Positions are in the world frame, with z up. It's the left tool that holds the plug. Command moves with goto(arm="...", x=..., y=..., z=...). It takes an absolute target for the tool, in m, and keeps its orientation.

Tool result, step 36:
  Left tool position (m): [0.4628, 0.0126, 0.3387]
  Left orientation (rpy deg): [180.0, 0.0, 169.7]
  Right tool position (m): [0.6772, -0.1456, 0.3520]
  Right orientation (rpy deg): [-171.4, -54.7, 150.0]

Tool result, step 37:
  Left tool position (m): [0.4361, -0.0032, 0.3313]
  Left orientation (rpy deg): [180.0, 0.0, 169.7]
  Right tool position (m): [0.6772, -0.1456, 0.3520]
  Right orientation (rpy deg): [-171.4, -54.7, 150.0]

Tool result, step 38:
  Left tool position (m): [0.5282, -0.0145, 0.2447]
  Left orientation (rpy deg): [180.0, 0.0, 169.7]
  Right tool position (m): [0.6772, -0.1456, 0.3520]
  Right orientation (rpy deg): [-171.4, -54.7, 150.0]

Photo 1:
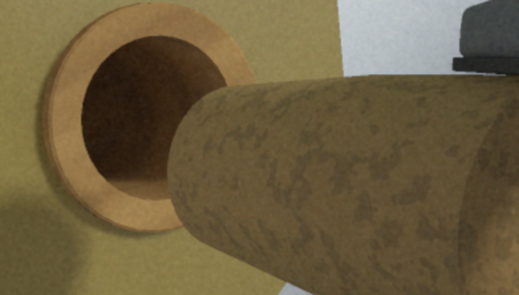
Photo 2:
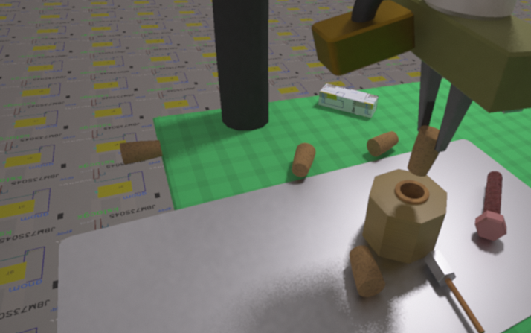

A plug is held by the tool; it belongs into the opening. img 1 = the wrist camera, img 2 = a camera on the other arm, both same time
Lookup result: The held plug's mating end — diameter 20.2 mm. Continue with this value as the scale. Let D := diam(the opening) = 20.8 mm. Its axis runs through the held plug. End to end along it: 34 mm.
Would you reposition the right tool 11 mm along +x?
goto(arm="right", x=0.6882, y=-0.1456, z=0.3520)
